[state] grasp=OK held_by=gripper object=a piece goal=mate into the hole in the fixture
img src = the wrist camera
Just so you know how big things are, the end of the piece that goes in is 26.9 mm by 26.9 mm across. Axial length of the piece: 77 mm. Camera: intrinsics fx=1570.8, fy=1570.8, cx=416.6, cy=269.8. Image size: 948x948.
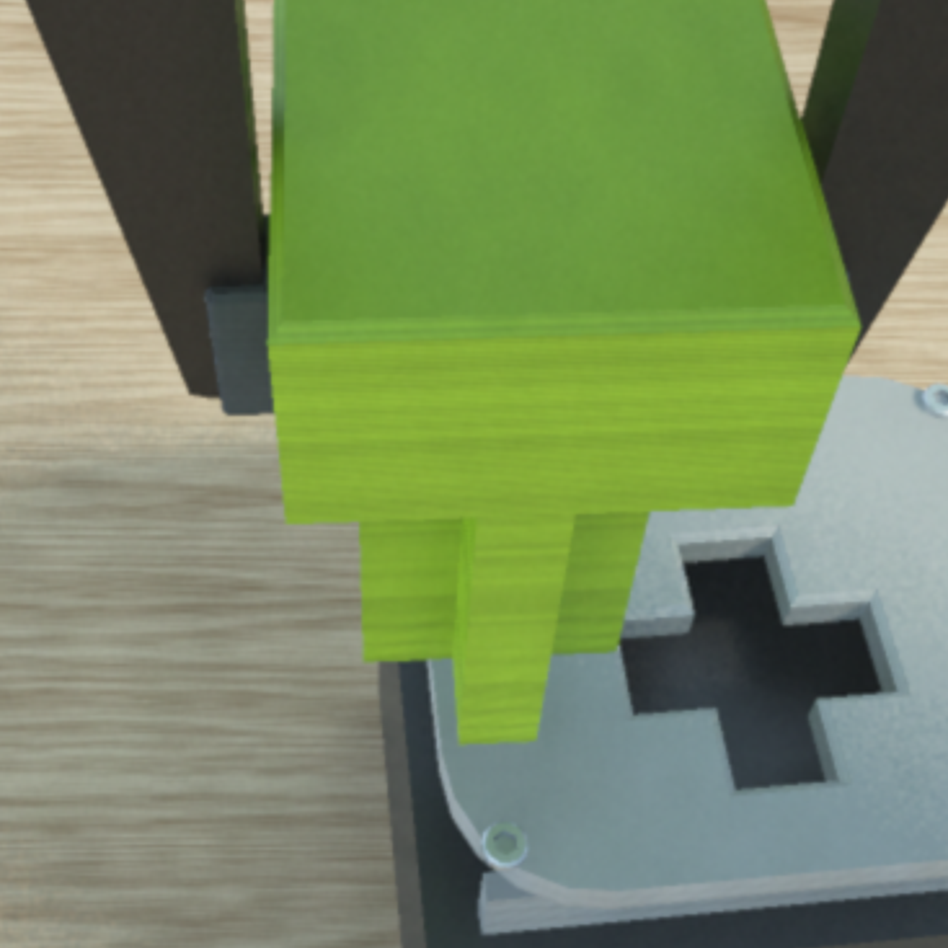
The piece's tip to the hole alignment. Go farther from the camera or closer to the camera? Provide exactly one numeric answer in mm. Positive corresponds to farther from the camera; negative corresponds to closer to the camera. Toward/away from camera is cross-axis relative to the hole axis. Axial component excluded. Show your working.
Tip at (486, 626), hole at (755, 652)
Gap along the axis ≈ 10.8 mm
Pushed straight in, it lands at (481, 671)
Its miss has a component of 97.4 px closer to the camera
Scale that way ≈ 7.97 px/mm
Offset = 97.4 / 7.97 = 12.2 mm
=> 12.2
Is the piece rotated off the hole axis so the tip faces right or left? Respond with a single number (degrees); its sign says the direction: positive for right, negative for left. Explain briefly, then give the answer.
Tip at (486, 626)
50 mm back along its center line: (515, 346)
If it were straight, that would be at (518, 346)
The difference has a component of 3.0 px left
At about 11.93 px/mm, that's 3.0 / 11.93 = 0.3 mm
Its back end leans asin(0.3 / 50) = 0° that way
=> 0
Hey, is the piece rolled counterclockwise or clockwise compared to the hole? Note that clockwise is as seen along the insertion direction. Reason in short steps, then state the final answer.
Across its tip, its midline runs from (369, 631) to (603, 622)
Matched to the hole, that would run from (369, 636) to (602, 616)
So it's rolled about 3° clockwise
=> clockwise
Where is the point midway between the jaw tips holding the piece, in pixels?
(514, 366)
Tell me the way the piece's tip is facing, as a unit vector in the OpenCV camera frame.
[-0.01, 0.64, 0.77]
